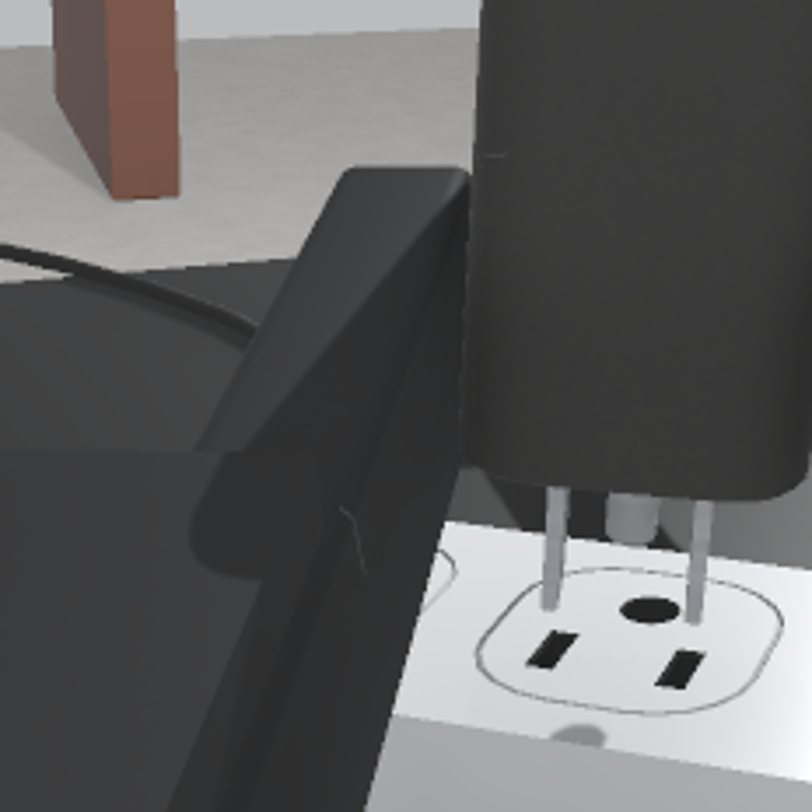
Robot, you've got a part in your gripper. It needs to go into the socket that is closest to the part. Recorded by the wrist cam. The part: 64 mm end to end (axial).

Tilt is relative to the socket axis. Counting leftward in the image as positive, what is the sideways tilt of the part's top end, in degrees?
-3°
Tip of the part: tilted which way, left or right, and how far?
3° to the left
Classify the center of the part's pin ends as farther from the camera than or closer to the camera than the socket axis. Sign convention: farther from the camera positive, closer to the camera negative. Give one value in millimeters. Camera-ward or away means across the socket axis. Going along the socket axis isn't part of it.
-8
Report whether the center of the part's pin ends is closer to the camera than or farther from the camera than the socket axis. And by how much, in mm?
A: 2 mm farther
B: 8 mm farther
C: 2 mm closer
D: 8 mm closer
D
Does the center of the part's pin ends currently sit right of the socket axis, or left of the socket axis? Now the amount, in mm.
1 mm left
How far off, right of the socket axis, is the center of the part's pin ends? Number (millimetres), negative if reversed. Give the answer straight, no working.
-1
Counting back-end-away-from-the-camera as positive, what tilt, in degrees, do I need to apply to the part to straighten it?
7 degrees
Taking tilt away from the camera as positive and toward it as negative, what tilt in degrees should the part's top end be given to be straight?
+7°
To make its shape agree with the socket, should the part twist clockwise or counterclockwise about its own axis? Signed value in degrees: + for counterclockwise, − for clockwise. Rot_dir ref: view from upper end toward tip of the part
-14
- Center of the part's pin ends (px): (626, 569)
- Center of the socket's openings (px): (632, 635)
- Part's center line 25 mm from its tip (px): (647, 321)
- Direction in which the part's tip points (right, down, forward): [-0.09, 0.94, 0.32]
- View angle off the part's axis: 58°
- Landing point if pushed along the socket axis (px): (624, 672)
